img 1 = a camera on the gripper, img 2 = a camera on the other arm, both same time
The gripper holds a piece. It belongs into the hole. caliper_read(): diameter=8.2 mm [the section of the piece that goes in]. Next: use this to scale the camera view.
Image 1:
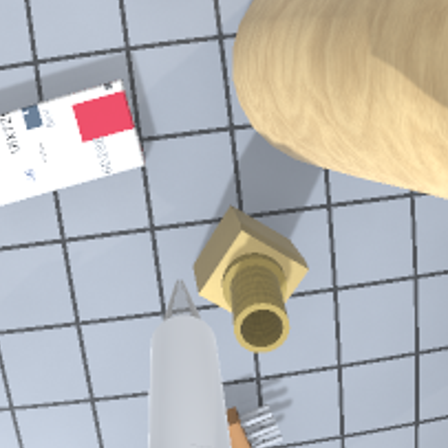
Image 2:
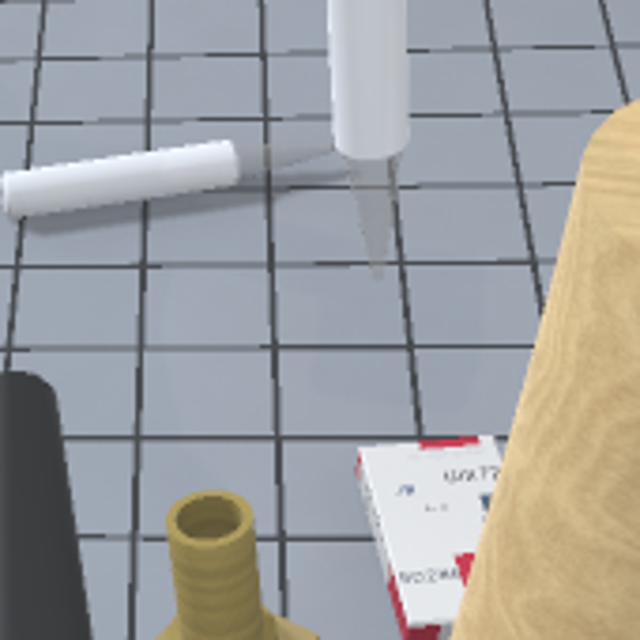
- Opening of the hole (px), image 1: (261, 328)
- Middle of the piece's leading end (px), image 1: (179, 283)
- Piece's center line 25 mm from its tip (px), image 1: (183, 347)
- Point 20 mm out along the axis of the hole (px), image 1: (269, 370)
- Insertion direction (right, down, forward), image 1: [0.03, -0.33, 0.94]
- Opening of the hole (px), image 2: (209, 518)
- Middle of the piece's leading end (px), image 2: (377, 278)
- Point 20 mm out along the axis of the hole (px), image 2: (197, 414)
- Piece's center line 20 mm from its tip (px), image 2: (372, 162)
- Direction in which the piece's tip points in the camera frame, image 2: [0.18, 0.72, 0.67]
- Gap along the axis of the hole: 0.030 m
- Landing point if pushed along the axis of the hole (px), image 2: (384, 440)
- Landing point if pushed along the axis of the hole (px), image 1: (182, 229)
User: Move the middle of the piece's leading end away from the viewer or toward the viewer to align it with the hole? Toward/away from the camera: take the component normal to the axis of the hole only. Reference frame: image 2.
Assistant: Toward
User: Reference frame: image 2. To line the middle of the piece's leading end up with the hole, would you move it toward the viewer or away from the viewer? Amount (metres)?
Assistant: 0.015 m toward
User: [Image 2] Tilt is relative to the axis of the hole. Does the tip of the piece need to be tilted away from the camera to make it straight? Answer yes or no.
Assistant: no
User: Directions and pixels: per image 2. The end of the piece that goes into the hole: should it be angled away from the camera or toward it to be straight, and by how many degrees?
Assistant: Toward the camera, 3°
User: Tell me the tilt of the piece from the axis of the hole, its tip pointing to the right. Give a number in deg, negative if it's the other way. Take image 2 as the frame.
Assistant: 0
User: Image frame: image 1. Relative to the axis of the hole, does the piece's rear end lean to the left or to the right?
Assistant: Right
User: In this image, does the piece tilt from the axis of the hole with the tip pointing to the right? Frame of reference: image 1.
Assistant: No
